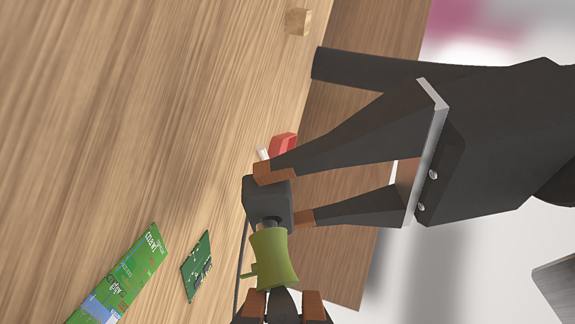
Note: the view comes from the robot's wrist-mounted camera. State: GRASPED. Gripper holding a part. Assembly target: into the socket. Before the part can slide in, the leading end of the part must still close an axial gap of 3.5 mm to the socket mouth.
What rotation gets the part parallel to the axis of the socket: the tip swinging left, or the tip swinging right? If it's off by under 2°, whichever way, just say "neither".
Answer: Right

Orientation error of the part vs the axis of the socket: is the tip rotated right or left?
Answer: Left

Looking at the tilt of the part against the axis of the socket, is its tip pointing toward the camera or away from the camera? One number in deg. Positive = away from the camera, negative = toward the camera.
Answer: -4

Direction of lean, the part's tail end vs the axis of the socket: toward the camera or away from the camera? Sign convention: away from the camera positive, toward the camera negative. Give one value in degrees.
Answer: 4
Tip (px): (266, 224)
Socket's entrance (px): (271, 221)
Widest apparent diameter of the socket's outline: 21 px
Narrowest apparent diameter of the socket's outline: 9 px
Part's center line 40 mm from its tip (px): (280, 302)
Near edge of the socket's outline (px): (271, 216)
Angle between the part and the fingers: 53°
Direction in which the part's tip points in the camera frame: [-0.23, -0.79, 0.57]
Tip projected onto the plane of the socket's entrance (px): (266, 218)
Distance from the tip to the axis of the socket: 4.8 mm
